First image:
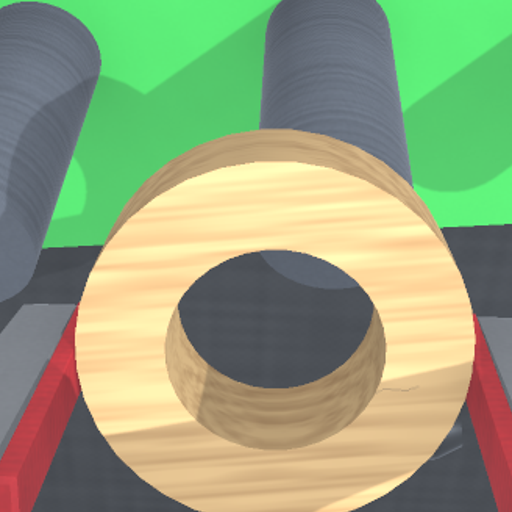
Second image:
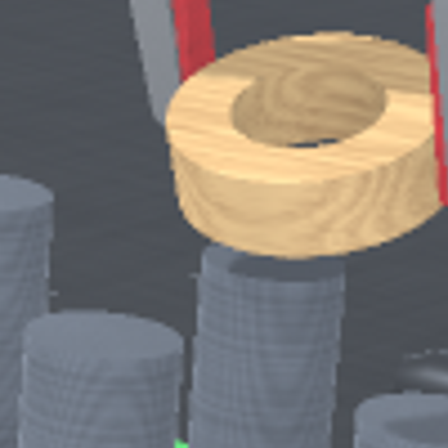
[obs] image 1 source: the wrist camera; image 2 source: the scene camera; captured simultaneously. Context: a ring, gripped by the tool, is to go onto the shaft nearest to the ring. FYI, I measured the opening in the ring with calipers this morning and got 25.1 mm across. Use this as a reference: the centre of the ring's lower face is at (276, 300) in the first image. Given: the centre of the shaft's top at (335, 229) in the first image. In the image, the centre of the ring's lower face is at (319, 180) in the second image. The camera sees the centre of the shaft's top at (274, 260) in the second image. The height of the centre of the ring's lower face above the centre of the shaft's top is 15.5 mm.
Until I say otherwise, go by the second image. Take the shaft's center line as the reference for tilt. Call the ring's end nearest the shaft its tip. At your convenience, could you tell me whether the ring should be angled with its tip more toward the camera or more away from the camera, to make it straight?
Toward
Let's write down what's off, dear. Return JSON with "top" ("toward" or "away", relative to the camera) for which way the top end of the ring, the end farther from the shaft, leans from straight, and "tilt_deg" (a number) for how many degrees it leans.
{"top": "toward", "tilt_deg": 17}
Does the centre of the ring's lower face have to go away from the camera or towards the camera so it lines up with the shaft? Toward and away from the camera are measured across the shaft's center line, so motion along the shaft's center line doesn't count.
Away
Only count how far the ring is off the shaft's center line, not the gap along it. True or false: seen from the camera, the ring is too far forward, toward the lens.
True
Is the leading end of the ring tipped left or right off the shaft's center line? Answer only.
Right
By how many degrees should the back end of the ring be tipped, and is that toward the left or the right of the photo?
11°, toward the right.
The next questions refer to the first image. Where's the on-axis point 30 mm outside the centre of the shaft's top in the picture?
(342, 403)
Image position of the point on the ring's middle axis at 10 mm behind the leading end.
(275, 338)
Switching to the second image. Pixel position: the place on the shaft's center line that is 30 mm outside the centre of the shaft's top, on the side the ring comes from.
(290, 79)
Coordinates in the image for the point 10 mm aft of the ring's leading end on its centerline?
(311, 126)
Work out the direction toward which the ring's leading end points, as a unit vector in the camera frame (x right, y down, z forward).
[0.06, 0.74, 0.67]
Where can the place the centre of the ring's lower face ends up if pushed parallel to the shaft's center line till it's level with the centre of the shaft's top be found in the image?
(310, 274)
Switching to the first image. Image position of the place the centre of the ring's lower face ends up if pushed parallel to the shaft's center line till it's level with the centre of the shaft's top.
(278, 219)
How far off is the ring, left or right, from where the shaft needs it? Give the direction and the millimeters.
8.0 mm left
